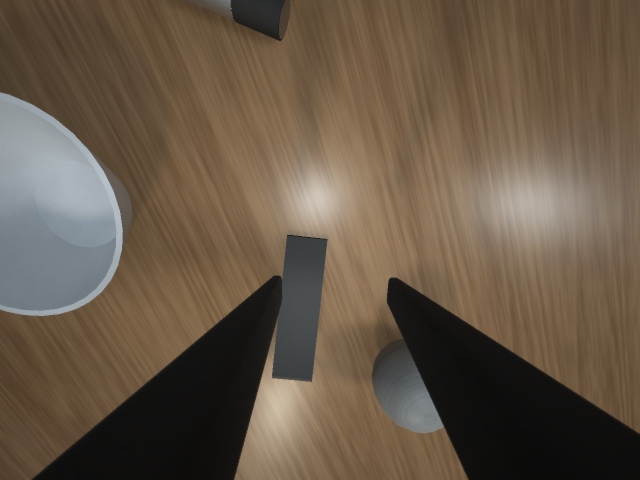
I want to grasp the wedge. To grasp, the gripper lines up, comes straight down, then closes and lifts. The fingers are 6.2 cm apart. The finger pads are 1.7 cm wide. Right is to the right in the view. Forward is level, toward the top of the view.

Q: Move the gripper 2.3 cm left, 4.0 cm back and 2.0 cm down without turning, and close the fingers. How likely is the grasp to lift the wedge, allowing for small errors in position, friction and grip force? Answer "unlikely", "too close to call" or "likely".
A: unlikely

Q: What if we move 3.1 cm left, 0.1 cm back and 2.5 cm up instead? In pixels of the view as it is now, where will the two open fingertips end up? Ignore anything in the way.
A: (211, 311) and (337, 313)
